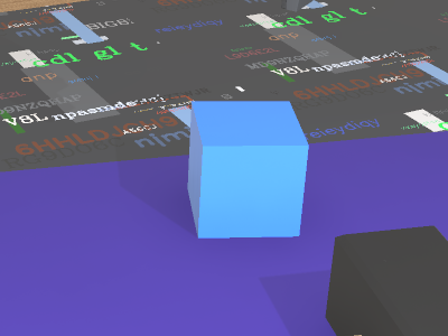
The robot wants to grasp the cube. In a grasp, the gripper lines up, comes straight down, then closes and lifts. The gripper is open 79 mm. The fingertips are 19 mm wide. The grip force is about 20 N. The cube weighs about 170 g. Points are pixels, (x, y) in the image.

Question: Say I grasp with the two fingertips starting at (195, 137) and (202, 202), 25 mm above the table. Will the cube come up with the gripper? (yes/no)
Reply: yes
